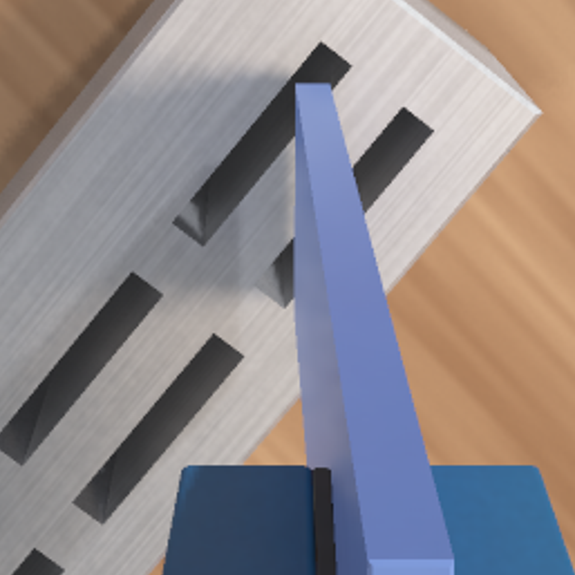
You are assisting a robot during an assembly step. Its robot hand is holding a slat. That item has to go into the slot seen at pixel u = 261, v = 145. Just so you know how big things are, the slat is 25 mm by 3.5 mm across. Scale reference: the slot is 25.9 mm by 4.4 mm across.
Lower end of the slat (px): (311, 200)
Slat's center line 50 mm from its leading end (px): (339, 387)
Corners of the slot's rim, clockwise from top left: (320, 40), (352, 66), (203, 247), (171, 222)
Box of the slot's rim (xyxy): [171, 40, 352, 247]
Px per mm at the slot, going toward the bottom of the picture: 9.0
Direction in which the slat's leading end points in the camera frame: [0.00, -0.18, 0.98]
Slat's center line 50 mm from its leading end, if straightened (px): (339, 387)
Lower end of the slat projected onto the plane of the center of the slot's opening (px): (309, 183)

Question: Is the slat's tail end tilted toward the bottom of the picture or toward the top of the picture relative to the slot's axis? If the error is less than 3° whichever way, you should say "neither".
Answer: neither

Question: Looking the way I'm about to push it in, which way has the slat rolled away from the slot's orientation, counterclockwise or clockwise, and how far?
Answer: Counterclockwise, 38.6°.

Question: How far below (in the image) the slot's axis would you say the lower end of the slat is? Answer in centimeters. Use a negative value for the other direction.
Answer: 0.43

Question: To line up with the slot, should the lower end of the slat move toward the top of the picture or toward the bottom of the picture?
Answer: Up
